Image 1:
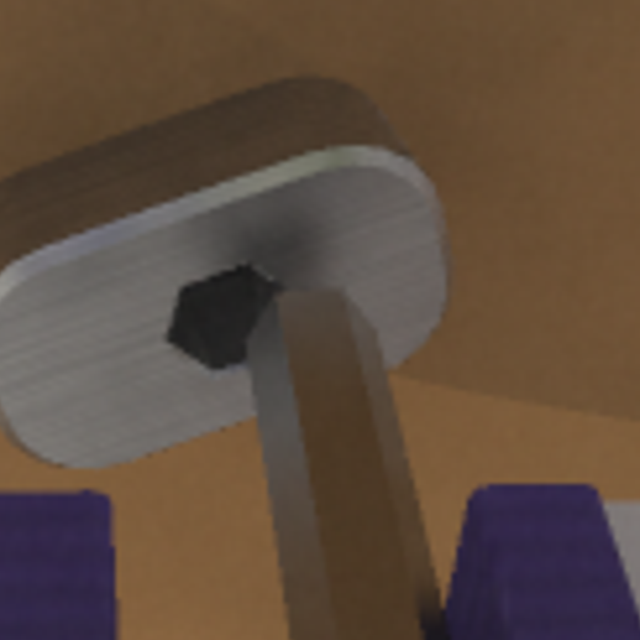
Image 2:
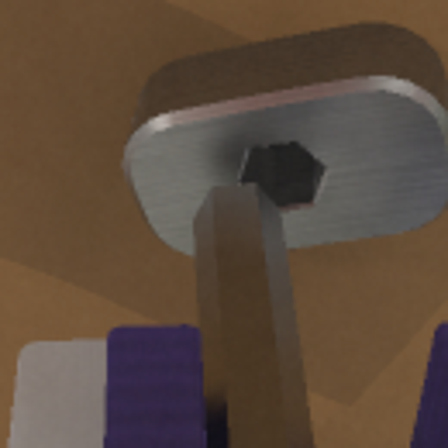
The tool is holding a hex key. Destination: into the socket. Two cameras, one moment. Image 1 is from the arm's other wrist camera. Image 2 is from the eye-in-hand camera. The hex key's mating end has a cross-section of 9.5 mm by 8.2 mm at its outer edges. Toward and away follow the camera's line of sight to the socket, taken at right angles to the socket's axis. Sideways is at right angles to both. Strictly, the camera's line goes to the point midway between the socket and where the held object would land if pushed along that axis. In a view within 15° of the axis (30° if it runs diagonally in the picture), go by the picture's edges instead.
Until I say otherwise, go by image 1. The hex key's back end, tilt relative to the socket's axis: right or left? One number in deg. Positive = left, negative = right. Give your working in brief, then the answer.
Tip at x=309, y=331
30 mm back along its center line: x=370, y=637
If it were straight, that would be at x=444, y=617
The difference has a component of 76.1 px left
At about 16.8 px/mm, that's 76.1 / 16.8 = 4.5 mm
Its back end leans asin(4.5 / 30) = 9° that way, so its tip points right
Answer: 9

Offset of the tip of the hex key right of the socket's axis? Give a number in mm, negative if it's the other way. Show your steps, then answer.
Tip at x=309, y=331, socket at x=231, y=322
Gap along the axis ≈ 4.5 mm
Pushed straight in, it lands at x=293, y=297
Its miss has a component of 66.1 px right
Scale that way ≈ 13.43 px/mm
Offset = 66.1 / 13.43 = 4.9 mm
Answer: 4.9

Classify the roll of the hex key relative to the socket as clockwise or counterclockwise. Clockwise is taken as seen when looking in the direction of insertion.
Clockwise

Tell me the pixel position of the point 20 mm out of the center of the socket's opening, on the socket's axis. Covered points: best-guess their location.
x=303, y=492

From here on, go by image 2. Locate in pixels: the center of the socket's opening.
x=282, y=178

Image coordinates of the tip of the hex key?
x=236, y=212

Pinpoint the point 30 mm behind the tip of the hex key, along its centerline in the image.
x=256, y=416

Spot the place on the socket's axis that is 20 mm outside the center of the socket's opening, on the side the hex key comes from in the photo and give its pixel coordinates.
x=270, y=302

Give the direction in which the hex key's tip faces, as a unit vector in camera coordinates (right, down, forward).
[-0.02, -0.76, 0.65]

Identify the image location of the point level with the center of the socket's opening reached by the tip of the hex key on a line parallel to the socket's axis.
x=239, y=187

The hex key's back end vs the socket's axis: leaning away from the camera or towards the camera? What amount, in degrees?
Towards, 3 degrees

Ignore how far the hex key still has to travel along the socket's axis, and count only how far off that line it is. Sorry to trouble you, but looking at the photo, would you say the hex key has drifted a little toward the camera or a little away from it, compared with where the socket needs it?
away

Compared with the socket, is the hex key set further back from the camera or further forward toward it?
Further back
